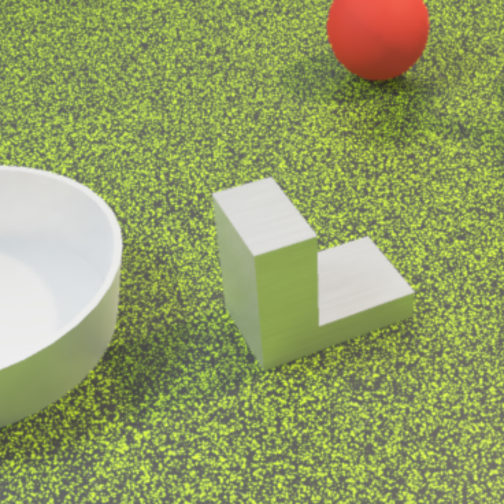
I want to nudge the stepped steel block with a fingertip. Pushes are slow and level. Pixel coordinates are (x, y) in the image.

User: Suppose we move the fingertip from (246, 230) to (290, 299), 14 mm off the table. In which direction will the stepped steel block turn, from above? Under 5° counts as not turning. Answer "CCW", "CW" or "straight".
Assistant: straight
